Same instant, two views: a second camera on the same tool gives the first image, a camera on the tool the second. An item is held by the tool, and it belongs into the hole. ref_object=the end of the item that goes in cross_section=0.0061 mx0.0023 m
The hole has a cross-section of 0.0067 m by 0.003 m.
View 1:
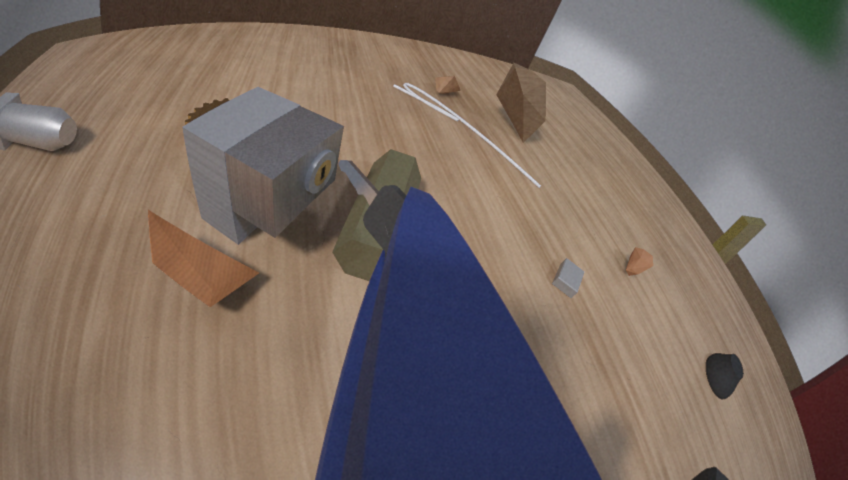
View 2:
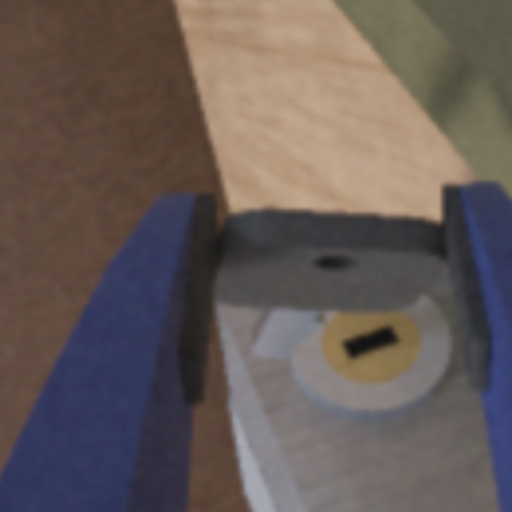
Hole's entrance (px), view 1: x=322, y=172
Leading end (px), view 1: x=341, y=161
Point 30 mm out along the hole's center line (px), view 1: x=384, y=205
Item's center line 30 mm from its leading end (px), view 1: x=388, y=216
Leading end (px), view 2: x=275, y=348
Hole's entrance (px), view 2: x=370, y=342
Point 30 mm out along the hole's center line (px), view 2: x=370, y=176
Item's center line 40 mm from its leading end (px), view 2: x=341, y=236
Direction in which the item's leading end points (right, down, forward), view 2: [-0.25, 0.30, 0.92]
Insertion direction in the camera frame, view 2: [-0.03, 0.62, 0.78]
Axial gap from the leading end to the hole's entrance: 9.3 mm
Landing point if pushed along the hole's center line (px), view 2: x=280, y=393
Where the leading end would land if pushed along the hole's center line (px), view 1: x=322, y=151
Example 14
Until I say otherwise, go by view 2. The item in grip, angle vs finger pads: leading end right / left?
Left
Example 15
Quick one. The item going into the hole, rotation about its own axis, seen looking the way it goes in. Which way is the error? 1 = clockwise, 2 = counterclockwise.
1
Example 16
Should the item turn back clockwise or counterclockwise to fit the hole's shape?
counterclockwise
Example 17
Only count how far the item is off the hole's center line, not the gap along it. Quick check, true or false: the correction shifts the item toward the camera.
False
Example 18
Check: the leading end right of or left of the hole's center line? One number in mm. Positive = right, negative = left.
-11.1
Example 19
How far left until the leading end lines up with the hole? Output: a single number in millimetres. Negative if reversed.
-11.1
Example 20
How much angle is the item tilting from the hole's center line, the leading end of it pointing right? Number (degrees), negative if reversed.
-10.7
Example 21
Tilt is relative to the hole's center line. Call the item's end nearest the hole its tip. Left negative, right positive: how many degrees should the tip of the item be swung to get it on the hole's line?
10.7°
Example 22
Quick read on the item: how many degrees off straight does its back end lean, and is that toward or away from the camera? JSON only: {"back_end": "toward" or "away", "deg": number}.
{"back_end": "toward", "deg": 21.2}
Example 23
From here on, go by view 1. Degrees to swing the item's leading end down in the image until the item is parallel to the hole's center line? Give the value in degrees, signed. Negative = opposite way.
18.4
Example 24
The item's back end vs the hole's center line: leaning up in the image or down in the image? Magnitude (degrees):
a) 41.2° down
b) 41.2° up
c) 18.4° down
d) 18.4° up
c
